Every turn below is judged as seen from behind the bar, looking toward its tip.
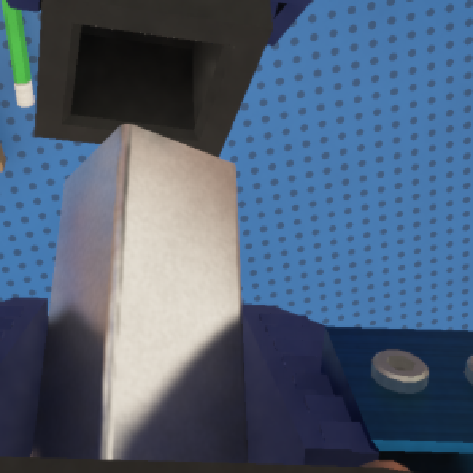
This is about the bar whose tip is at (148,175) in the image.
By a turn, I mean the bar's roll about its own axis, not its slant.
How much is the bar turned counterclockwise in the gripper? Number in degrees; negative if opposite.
-31
